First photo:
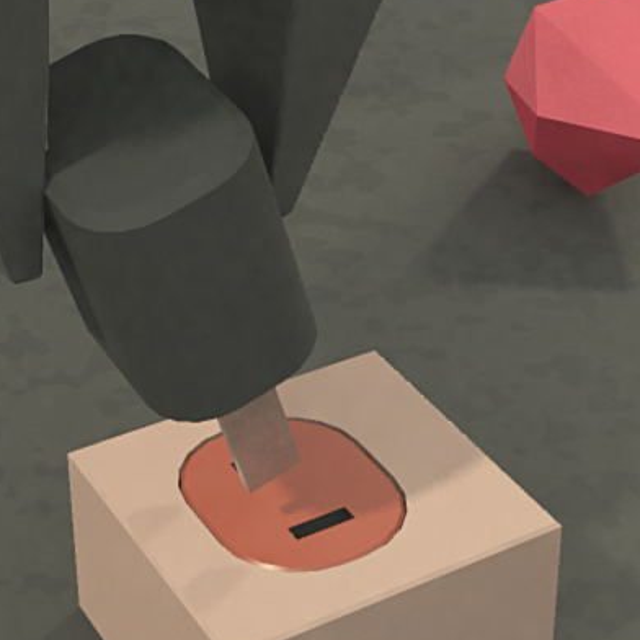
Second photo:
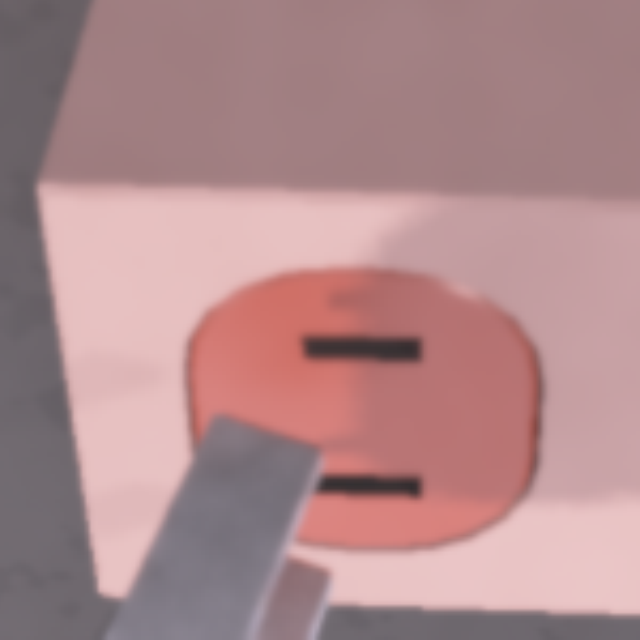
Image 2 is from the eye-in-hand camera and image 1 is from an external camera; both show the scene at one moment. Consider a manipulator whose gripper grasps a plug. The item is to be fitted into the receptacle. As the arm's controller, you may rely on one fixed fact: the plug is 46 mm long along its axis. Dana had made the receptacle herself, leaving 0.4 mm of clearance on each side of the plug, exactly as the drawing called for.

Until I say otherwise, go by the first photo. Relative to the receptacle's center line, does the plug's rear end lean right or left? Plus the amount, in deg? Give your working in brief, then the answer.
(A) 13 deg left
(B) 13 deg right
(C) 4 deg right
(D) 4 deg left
Tip at (243,439)
30 mm back along its center line: (166,240)
If it were straight, that would be at (238,191)
The difference has a component of 71.0 px left
At about 10.46 px/mm, that's 71.0 / 10.46 = 6.8 mm
Its rear end leans asin(6.8 / 30) = 13° that way, so its tip points right
Answer: A
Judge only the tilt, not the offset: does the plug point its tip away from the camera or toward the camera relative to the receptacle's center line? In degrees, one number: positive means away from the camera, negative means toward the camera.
13
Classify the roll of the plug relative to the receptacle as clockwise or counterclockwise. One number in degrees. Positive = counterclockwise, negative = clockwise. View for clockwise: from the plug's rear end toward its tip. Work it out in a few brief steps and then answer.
Across its tip, its midline runs from (218,455) to (269,423)
Matched to the receptacle, that would run from (218,455) to (269,423)
So it's rolled about 0°
Answer: 0
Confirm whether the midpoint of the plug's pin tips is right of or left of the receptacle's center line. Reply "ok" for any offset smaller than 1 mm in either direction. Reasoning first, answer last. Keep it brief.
Tip at (243,439), receptacle at (291,490)
Gap along the axis ≈ 6.8 mm
Pushed straight in, it lands at (244,490)
Its miss has a component of 46.8 px left
Scale that way ≈ 9.39 px/mm
Offset = 46.8 / 9.39 = 5.0 mm
Answer: left
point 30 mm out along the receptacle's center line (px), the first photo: (289,251)
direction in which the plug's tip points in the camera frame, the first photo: [0.18, 0.72, 0.67]
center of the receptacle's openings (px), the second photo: (363,419)
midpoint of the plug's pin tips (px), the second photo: (278,497)
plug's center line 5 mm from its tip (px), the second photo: (240,585)
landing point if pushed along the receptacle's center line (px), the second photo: (290,388)
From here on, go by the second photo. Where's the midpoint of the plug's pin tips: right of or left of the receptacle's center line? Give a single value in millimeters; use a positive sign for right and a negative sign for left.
-4.5
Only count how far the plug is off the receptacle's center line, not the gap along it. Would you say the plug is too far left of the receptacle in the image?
Yes
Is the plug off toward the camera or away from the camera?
toward the camera
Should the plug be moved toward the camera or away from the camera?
away from the camera
